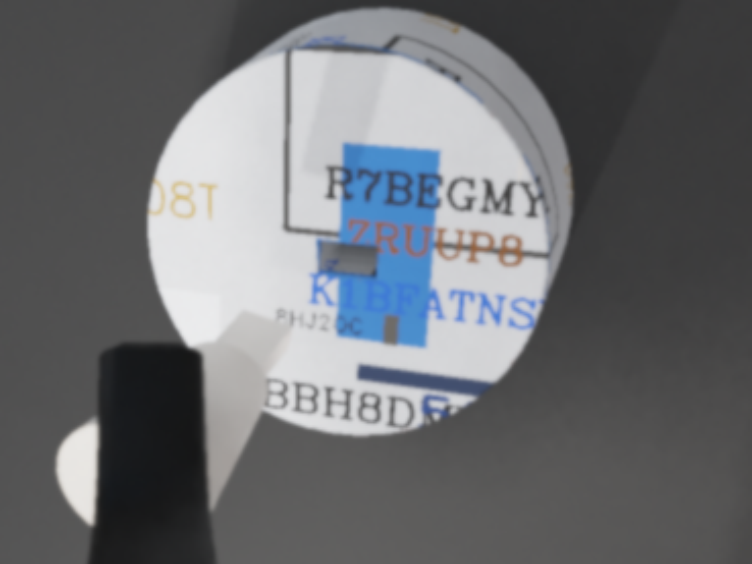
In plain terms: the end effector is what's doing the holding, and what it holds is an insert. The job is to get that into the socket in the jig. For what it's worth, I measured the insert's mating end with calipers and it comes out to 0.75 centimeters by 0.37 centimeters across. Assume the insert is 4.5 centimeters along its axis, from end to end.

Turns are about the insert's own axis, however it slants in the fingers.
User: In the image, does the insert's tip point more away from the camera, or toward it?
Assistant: away
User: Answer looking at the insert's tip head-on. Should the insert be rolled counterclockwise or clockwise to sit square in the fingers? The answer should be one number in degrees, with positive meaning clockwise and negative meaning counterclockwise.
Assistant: 1
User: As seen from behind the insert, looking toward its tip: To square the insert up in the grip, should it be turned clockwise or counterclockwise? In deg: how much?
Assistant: 1° counterclockwise
